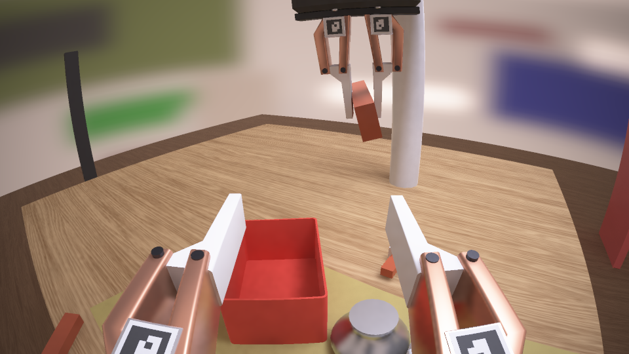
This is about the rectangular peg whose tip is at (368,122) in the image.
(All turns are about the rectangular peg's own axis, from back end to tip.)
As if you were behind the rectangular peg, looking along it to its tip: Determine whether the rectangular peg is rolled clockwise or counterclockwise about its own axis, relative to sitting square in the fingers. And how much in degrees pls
clockwise, 11°
